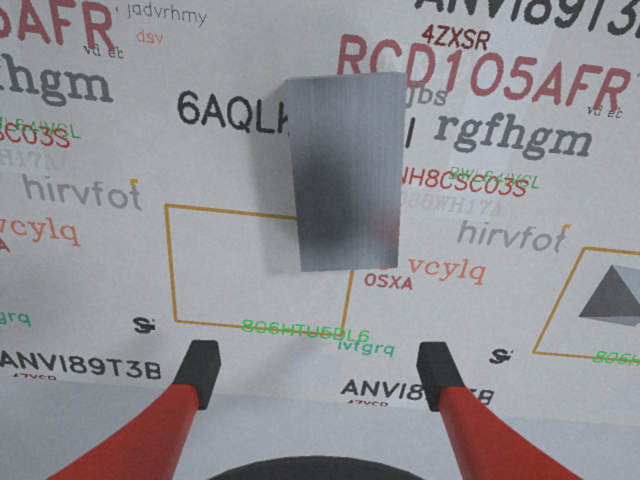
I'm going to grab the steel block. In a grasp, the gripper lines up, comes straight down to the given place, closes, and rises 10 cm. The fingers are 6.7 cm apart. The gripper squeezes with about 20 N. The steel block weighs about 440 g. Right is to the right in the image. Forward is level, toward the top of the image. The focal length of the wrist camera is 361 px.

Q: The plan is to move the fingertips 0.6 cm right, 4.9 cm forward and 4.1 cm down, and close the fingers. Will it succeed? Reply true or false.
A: true

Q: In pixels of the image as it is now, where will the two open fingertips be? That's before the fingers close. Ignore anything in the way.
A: (248, 176) and (423, 177)

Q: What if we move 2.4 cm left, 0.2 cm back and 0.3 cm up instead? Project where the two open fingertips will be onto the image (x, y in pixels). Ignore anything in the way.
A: (148, 362) and (347, 364)

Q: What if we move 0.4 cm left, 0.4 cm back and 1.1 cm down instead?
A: (218, 338) and (398, 339)
